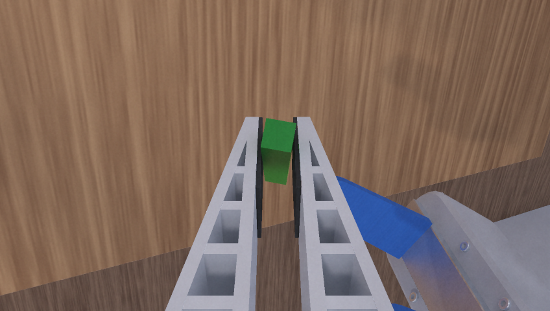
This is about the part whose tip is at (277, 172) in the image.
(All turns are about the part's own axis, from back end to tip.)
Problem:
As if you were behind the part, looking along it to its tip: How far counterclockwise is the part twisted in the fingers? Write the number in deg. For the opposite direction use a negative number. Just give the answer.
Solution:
-10.5
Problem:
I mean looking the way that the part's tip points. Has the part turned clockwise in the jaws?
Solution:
Yes
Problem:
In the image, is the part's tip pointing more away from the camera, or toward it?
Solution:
Away
